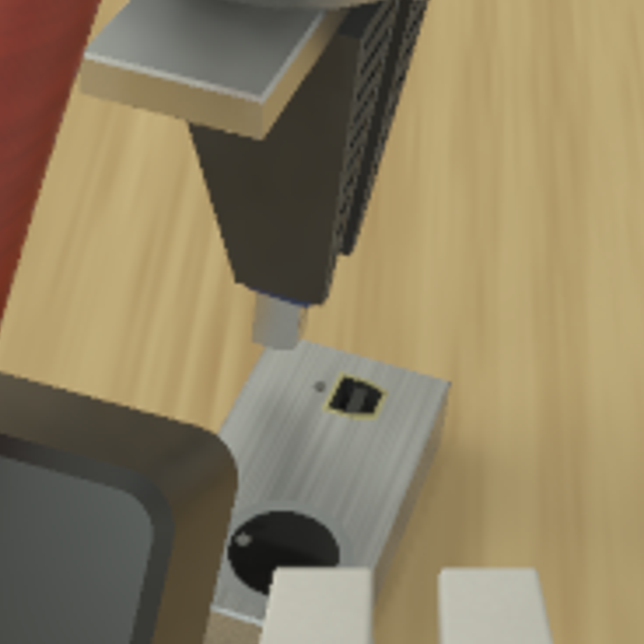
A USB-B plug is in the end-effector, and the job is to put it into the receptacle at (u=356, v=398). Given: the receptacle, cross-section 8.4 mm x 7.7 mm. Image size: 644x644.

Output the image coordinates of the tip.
[279, 334]
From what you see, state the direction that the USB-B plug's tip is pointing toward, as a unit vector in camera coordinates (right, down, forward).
[-0.14, 0.74, 0.65]
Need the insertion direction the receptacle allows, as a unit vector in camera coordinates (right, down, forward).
[-0.11, 0.76, 0.65]
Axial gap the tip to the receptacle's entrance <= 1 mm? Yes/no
no
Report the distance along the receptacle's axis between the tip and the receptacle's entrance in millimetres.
10.0 mm
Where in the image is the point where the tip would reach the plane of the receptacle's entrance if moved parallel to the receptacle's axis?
[276, 377]
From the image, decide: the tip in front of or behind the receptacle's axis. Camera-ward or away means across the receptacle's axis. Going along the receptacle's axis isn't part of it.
behind
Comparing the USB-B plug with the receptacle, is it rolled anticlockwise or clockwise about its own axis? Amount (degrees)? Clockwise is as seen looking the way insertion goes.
1° clockwise
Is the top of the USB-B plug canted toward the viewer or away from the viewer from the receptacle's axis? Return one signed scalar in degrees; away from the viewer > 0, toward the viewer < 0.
-1
